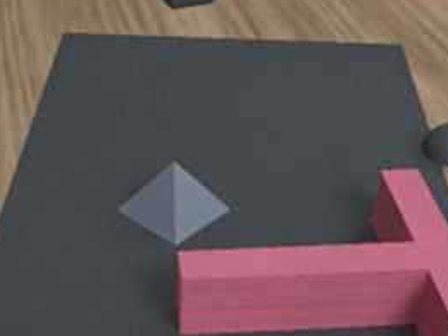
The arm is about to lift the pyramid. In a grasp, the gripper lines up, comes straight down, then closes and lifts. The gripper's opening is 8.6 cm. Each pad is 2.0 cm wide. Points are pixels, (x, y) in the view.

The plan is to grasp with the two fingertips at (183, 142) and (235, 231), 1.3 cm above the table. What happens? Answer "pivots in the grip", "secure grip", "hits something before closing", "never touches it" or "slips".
slips
